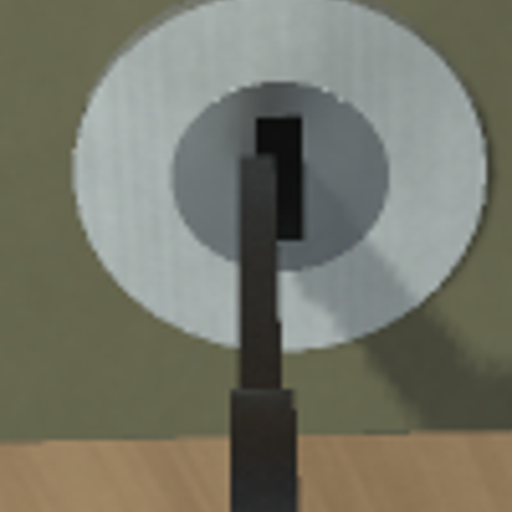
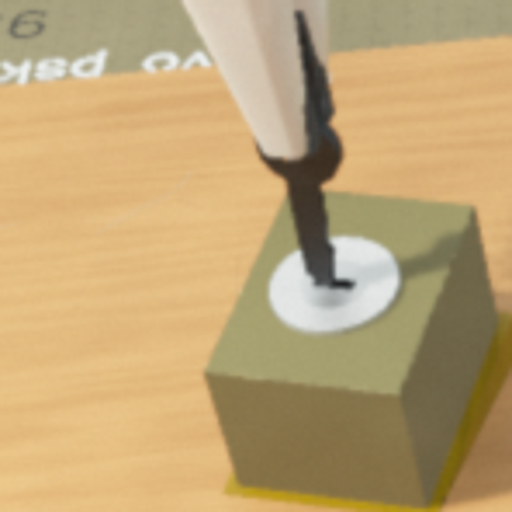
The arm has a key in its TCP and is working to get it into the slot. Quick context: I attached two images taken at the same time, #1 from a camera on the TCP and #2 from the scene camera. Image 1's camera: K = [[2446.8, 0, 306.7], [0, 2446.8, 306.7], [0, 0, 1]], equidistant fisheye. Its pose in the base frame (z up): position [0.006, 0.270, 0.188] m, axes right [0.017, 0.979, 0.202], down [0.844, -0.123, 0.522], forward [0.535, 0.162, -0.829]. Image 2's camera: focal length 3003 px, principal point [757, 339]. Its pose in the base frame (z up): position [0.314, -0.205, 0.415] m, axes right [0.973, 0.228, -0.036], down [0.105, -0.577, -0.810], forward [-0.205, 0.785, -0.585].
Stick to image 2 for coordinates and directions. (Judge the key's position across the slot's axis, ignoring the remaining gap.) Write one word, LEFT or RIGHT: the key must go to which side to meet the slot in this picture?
RIGHT
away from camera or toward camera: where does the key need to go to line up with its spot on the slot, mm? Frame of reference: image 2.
away from camera, 1.3 mm
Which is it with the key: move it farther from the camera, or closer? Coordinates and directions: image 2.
Move it farther from the camera, 1.3 mm.
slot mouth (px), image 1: [280, 178]
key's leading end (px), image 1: [255, 191]
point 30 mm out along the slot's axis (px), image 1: [282, 432]
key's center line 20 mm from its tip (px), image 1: [258, 361]
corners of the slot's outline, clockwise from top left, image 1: [254, 116], [302, 115], [304, 239], [258, 240]
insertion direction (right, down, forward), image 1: [-0.01, -0.54, 0.84]
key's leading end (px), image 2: [328, 281]
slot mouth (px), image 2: [334, 283]
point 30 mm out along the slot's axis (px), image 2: [308, 183]
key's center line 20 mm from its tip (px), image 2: [313, 214]
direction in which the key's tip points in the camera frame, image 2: [0.05, 0.69, 0.72]
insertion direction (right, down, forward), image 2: [0.08, 0.69, 0.72]
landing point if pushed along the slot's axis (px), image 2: [330, 288]
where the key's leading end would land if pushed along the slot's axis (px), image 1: [255, 175]
